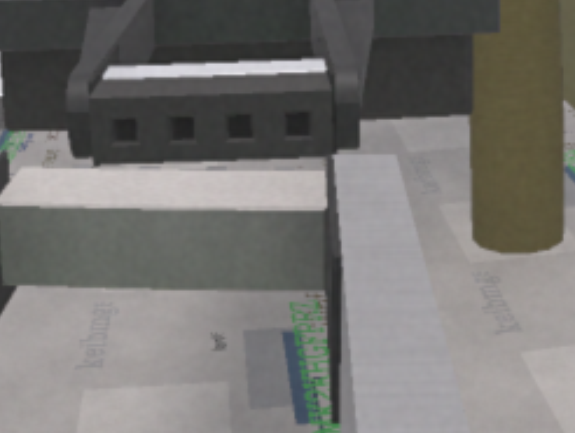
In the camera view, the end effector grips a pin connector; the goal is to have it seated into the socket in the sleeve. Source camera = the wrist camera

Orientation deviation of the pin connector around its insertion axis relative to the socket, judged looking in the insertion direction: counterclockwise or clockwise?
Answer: clockwise
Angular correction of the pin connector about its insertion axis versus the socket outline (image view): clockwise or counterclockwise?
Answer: counterclockwise
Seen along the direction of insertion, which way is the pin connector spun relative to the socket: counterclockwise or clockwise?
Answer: It's spun clockwise.
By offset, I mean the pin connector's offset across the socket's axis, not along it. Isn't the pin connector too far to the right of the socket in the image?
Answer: No
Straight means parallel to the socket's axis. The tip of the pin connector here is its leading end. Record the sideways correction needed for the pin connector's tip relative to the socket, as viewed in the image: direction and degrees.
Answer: Left, 2°
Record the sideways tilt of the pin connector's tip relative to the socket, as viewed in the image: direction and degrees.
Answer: Right, 2°
